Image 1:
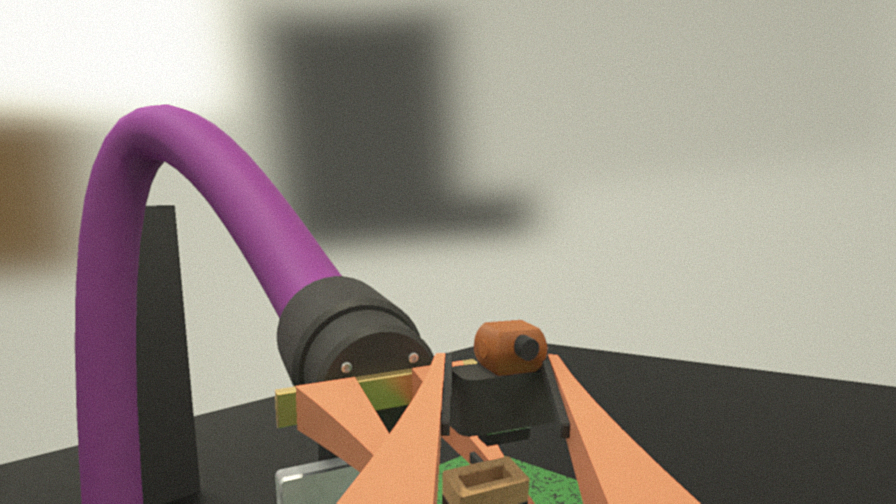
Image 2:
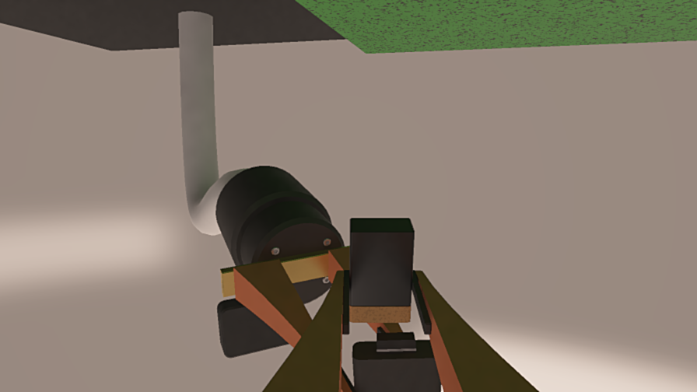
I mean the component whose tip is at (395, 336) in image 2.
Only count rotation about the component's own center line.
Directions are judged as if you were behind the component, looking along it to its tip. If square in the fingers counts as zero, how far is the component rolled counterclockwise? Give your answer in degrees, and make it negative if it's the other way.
+27

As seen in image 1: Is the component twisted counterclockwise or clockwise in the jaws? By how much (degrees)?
counterclockwise, 27 degrees
